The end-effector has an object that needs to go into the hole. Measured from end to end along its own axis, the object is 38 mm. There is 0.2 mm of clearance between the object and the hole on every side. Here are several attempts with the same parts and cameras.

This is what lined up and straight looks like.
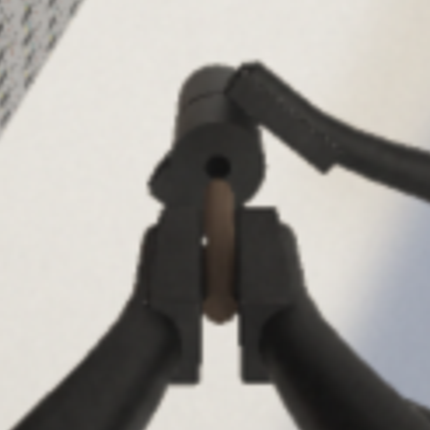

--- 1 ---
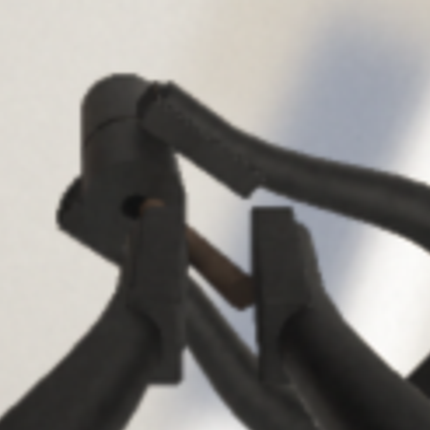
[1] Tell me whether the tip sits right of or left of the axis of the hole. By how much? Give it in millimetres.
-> Right, 2.8 mm
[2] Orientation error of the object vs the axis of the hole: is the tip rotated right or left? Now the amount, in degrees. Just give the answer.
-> Left, 15.5°
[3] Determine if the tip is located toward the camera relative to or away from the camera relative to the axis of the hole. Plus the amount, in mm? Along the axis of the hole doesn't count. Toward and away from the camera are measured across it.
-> Away, 0.9 mm
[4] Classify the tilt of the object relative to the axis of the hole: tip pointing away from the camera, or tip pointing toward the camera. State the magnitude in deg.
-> Away, 10.6°
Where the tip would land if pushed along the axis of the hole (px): [151, 208]

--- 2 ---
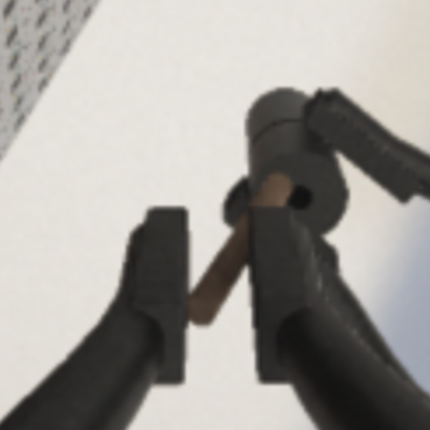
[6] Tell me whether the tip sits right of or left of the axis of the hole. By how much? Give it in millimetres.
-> Left, 3.2 mm
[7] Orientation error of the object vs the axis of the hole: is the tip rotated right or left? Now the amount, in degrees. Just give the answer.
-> Right, 20.6°
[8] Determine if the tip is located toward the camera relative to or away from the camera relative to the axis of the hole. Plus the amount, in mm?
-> Toward, 7.4 mm
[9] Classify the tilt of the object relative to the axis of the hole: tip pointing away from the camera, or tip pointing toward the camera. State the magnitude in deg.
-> Toward, 1.4°
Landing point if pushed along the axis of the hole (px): [276, 164]

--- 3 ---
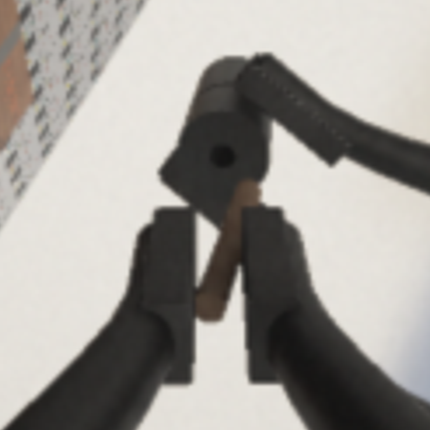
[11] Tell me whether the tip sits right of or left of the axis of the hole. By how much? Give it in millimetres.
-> Right, 5.8 mm
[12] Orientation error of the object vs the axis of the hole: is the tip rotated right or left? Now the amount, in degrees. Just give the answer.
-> Right, 5.7°
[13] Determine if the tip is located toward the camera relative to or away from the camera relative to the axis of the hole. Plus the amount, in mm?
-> Away, 0.3 mm
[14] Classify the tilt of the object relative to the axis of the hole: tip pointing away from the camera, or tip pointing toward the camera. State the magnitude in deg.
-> Toward, 1.0°
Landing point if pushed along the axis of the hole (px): [252, 162]

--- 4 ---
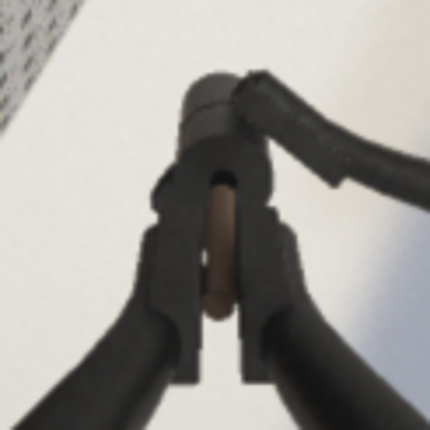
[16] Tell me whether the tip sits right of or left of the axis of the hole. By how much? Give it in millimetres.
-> Left, 0.5 mm
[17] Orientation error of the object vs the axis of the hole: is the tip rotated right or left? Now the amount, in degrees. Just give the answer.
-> Right, 1.0°
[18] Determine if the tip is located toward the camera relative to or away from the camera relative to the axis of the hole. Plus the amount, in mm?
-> Away, 1.3 mm
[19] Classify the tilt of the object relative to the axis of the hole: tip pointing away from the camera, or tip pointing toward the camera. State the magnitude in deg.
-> Away, 2.2°
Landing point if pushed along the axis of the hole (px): [221, 189]

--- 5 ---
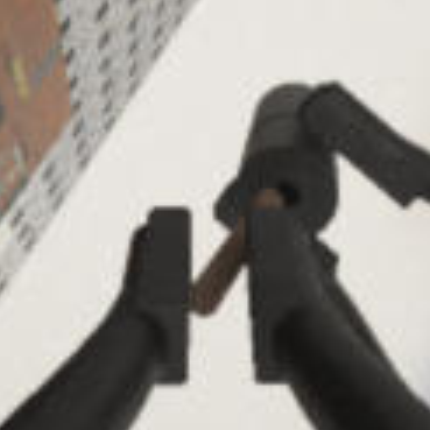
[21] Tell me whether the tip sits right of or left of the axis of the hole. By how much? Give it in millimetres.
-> Left, 2.7 mm
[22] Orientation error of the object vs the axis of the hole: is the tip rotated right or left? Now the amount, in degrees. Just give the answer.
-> Right, 10.3°
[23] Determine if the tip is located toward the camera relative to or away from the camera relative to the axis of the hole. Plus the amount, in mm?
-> Away, 1.4 mm
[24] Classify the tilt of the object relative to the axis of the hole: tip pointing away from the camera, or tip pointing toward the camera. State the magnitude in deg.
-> Away, 1.1°
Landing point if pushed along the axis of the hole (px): [269, 200]

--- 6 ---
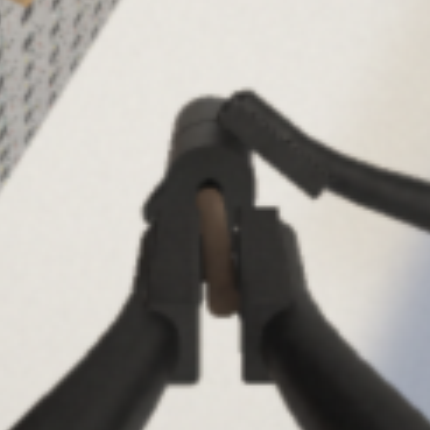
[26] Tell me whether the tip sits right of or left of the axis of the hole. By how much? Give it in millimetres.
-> Left, 0.1 mm
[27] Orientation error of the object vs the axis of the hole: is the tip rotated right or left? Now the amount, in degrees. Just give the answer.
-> Left, 3.2°
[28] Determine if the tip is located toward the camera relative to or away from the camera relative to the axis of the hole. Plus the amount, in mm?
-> Toward, 3.2 mm
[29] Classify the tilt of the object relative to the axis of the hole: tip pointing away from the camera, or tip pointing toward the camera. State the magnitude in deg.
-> Away, 0.1°
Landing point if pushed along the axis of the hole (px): [209, 175]

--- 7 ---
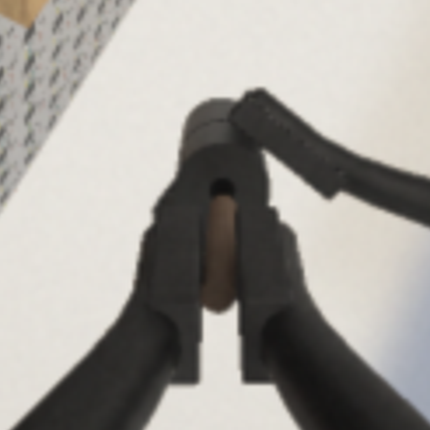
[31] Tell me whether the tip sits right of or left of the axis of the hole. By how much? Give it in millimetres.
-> 0.0 mm
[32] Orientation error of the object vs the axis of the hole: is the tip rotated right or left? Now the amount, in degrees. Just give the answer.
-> Right, 1.5°
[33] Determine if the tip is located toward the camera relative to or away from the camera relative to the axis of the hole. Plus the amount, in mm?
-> Toward, 0.1 mm
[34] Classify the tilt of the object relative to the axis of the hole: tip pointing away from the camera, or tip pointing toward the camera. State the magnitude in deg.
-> Away, 1.6°
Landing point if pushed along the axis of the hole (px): [222, 189]
